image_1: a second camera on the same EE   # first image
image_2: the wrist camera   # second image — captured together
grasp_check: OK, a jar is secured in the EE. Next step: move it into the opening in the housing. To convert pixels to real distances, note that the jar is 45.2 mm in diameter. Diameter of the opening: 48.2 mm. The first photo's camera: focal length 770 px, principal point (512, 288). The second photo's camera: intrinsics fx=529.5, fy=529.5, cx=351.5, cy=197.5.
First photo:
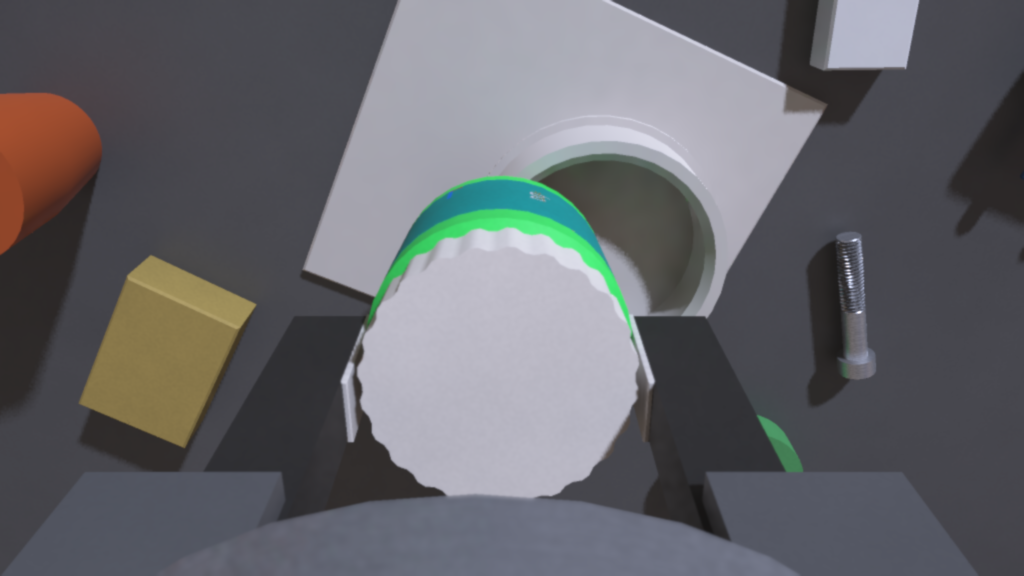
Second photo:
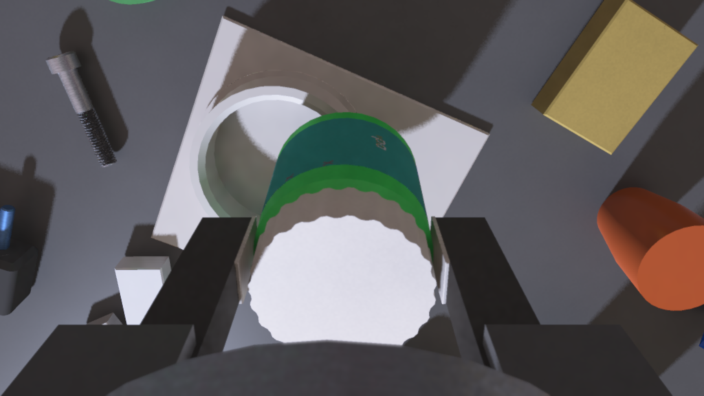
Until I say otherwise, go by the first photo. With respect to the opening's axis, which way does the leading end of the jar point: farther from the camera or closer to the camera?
Farther
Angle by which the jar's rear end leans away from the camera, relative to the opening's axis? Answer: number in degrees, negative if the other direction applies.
-6
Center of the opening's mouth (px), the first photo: (600, 266)
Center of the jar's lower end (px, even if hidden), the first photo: (501, 274)
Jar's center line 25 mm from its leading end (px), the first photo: (500, 311)
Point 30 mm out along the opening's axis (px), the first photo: (617, 325)
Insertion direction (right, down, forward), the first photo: [0.00, -0.41, 0.91]
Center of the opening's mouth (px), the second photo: (277, 173)
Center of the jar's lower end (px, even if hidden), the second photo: (346, 175)
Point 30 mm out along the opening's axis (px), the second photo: (263, 213)
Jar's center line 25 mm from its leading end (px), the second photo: (344, 217)
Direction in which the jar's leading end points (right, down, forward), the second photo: [0.01, -0.51, 0.86]
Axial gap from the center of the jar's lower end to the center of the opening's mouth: 3.6 mm
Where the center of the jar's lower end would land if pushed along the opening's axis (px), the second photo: (346, 171)
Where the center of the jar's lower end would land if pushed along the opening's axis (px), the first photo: (501, 268)
